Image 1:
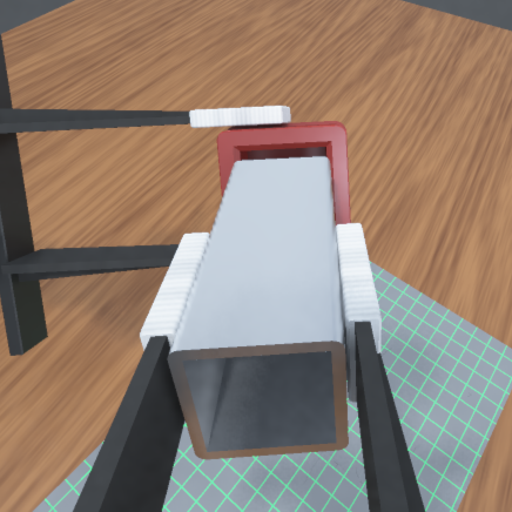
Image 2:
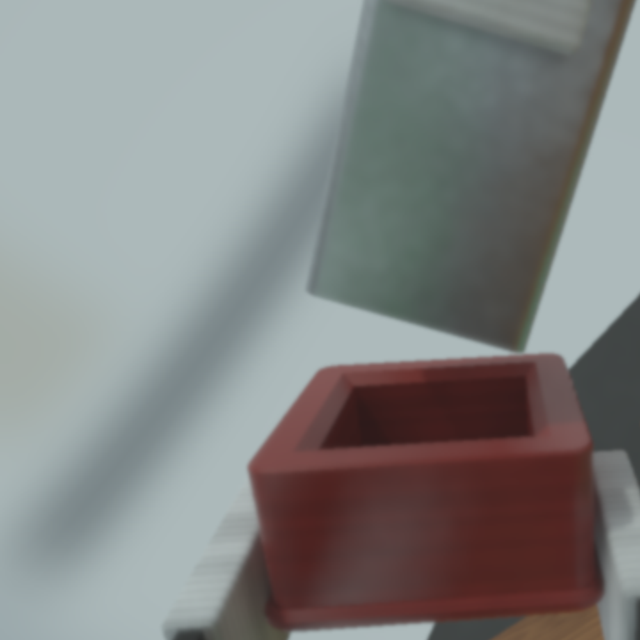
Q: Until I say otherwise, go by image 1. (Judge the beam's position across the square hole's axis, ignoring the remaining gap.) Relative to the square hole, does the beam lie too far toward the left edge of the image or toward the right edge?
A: It lies too far toward the right edge.
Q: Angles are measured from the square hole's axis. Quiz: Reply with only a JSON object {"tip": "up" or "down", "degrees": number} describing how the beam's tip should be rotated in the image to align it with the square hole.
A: {"tip": "down", "degrees": 20}
